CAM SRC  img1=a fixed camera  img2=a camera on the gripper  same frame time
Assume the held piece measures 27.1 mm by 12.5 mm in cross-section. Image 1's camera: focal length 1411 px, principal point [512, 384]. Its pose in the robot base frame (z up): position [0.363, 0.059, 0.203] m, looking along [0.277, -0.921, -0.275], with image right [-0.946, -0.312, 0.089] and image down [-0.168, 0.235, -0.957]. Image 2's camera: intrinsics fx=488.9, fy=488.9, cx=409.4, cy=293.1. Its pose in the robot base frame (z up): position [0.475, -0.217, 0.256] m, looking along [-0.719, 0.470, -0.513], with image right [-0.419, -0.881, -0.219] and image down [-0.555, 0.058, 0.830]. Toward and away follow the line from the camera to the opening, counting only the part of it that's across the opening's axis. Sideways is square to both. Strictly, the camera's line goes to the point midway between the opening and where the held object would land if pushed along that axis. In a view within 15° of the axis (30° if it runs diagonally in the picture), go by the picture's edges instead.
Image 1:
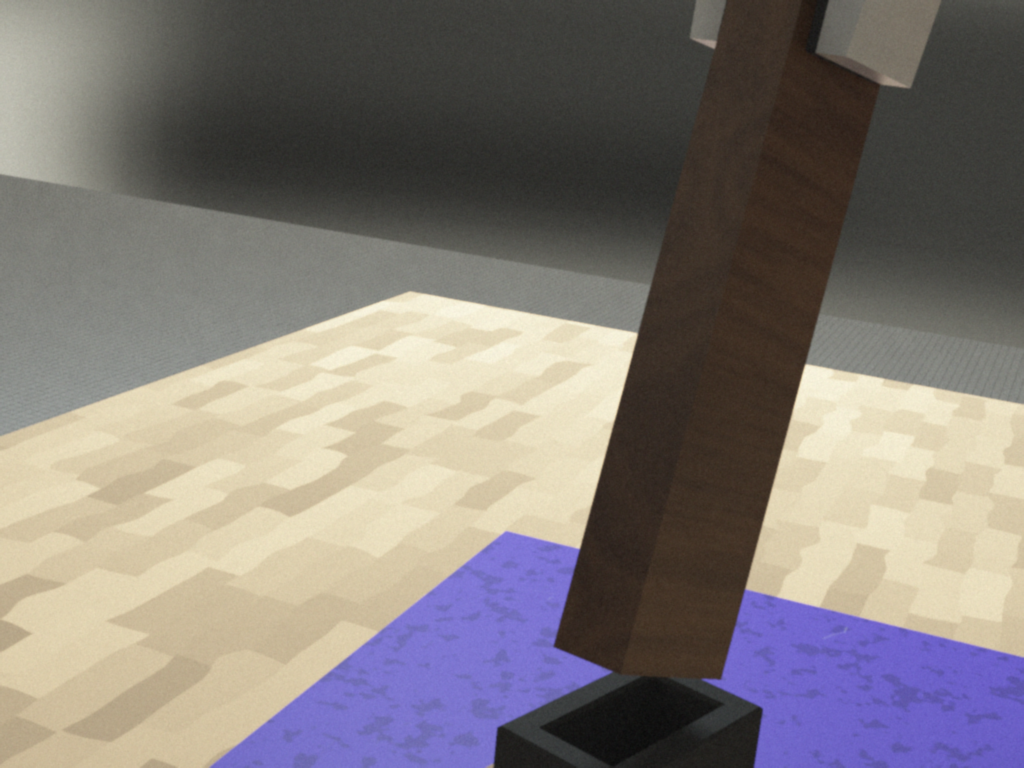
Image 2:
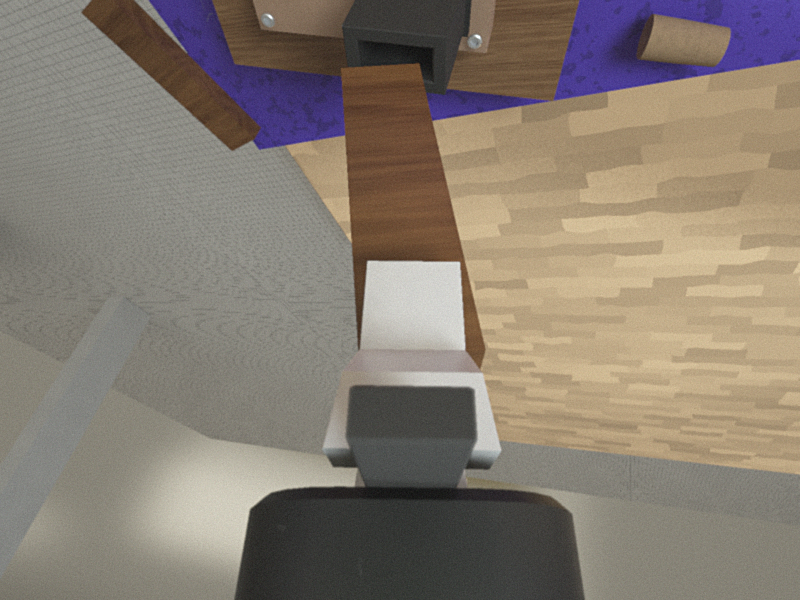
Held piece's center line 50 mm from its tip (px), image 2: [394, 176]
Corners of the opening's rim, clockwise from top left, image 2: [357, 41], [432, 49], [431, 82], [360, 74]
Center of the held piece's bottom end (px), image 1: [639, 664]
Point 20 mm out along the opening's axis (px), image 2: [381, 96]
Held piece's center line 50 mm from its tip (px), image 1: [726, 340]
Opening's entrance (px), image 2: [395, 62]
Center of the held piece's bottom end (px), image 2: [381, 82]
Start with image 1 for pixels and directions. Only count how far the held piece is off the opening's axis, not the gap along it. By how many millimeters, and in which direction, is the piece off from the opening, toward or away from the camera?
3 mm toward the camera
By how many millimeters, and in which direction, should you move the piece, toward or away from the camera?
3 mm away from the camera
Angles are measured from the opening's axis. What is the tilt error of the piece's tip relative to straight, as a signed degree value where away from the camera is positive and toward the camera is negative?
-18.0°
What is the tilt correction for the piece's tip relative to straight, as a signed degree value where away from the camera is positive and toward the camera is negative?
+18.0°
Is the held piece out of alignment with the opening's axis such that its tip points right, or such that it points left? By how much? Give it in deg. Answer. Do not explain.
Left, 7.8 deg
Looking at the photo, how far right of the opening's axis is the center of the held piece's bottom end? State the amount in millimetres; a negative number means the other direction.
0
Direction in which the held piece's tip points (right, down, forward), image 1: [-0.26, 0.96, -0.02]
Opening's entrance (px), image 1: [634, 715]
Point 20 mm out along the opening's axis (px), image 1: [649, 596]
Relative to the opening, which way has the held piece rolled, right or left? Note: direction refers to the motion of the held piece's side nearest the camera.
Left
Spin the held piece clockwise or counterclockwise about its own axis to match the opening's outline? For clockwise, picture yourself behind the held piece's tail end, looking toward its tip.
Counterclockwise
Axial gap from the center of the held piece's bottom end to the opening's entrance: 10 mm
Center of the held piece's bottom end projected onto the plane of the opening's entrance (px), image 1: [631, 725]
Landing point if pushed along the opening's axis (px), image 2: [388, 65]
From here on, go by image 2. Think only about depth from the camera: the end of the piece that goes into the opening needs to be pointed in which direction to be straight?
Toward the camera
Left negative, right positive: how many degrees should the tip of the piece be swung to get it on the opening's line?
16.3°
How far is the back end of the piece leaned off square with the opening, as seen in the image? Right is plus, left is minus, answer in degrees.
16.3°
